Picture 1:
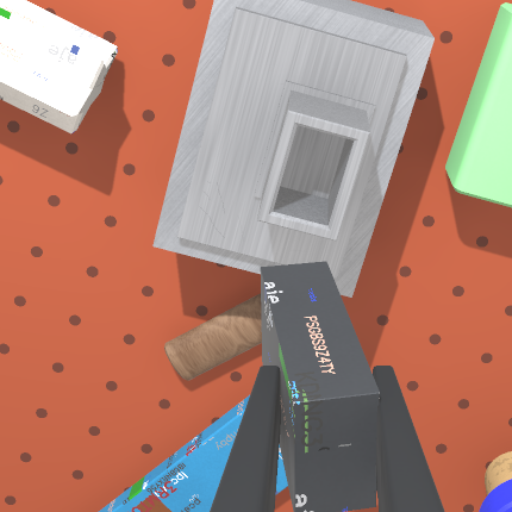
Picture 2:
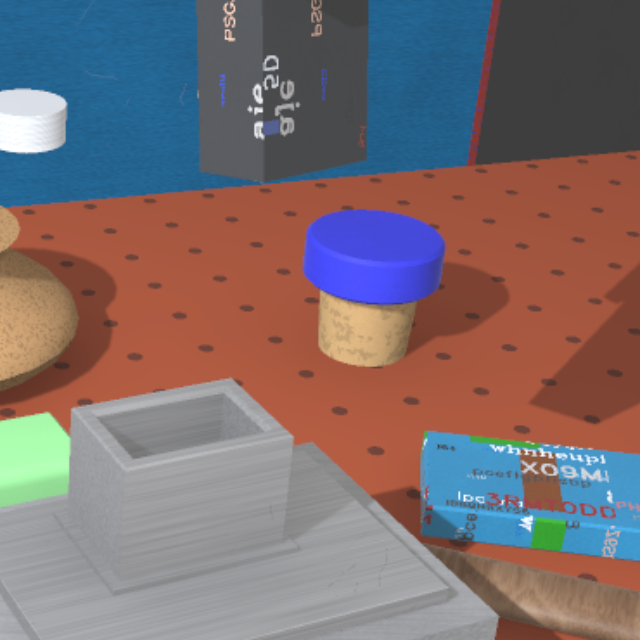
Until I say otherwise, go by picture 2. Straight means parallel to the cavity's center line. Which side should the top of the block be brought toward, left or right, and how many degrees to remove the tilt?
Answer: Right, 5°
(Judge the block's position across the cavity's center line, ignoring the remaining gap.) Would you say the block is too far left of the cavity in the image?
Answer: No
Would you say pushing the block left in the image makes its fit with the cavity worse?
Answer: No
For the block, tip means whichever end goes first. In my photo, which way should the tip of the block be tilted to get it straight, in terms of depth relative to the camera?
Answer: Away from the camera
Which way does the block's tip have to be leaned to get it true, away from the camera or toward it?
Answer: Away
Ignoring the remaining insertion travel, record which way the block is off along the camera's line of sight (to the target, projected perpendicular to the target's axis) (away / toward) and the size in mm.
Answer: Away, 8 mm
